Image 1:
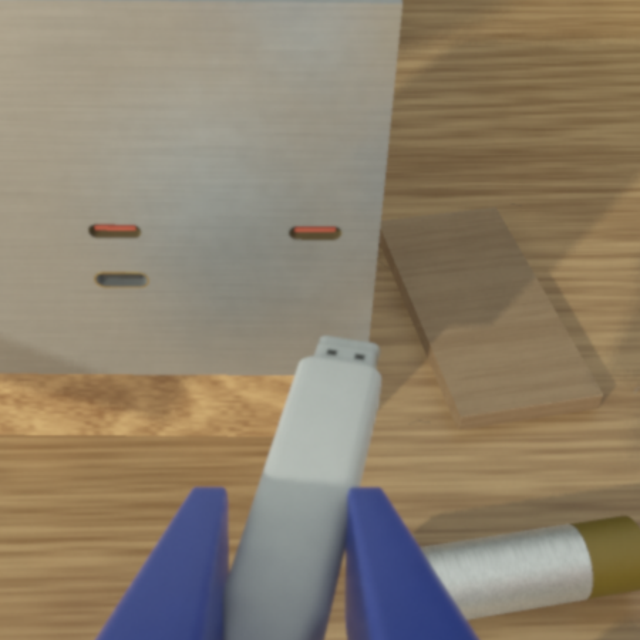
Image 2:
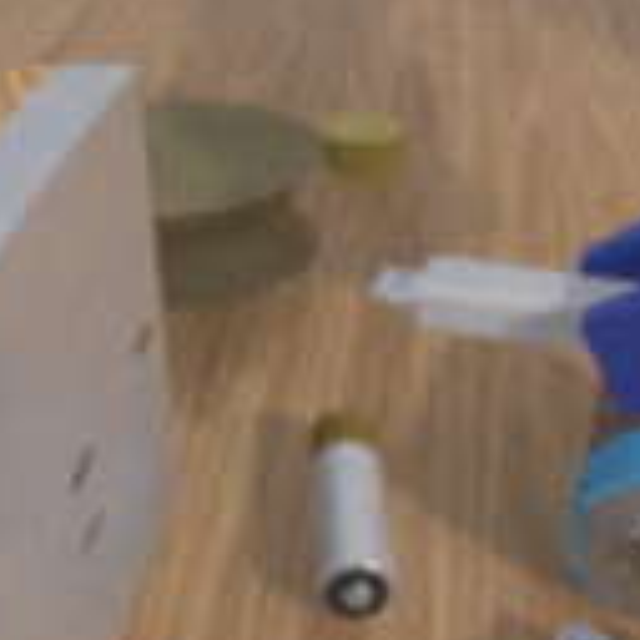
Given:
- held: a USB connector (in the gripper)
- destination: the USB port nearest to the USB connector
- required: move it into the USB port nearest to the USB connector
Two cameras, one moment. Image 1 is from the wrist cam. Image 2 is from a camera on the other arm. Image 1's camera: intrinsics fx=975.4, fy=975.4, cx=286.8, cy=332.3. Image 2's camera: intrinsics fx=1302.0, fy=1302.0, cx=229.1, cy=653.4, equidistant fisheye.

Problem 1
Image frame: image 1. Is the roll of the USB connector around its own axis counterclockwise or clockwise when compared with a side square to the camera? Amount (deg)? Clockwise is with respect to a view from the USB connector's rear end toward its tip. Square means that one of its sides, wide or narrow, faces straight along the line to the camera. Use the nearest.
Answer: Counterclockwise, 8.8 degrees

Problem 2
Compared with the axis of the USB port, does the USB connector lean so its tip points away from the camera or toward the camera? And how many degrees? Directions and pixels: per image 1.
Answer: Away, 4.7 degrees

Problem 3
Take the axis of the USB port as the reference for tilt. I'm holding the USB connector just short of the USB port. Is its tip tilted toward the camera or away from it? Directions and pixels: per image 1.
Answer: Away from the camera.

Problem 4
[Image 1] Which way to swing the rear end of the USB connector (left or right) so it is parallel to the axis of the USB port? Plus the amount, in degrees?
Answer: Right, 13.0 degrees

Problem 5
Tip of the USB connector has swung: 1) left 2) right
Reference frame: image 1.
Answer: 2

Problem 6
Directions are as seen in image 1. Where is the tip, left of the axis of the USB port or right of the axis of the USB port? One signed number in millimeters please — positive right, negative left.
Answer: 4.3

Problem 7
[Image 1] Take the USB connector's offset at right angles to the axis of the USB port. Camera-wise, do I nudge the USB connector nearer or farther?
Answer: farther

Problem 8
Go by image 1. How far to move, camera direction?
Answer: 9.0 mm away from the camera.

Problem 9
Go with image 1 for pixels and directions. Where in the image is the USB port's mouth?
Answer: [315, 233]

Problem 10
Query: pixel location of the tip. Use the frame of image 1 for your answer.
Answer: [349, 345]

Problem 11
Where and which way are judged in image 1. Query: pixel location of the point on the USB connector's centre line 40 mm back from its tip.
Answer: [278, 599]

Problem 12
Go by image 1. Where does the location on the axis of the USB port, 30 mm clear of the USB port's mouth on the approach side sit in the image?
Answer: [319, 366]

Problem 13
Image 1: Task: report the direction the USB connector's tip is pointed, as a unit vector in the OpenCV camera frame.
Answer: [0.23, -0.64, 0.73]

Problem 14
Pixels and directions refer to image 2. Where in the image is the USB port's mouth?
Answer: [144, 338]

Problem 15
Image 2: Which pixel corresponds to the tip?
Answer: [378, 284]

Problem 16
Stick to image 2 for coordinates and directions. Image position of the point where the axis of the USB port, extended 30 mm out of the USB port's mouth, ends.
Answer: [343, 350]

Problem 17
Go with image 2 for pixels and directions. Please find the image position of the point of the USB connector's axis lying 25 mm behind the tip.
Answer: [548, 308]

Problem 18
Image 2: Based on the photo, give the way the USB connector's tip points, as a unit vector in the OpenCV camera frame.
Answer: [-0.90, -0.21, 0.37]

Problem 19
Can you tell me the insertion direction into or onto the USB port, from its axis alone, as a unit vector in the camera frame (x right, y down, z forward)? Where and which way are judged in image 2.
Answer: [-0.98, -0.10, 0.18]

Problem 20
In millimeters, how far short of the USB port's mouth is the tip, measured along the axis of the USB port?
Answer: 34.8 mm

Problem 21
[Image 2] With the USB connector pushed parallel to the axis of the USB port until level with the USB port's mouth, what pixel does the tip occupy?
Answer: [144, 273]

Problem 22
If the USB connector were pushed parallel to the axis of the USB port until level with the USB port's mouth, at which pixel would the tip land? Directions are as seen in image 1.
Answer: [339, 187]

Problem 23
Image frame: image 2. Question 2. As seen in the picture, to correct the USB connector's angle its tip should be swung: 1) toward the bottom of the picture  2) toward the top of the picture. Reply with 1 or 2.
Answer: 1

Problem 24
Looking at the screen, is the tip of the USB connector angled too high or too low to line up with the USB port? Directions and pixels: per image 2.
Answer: Too high
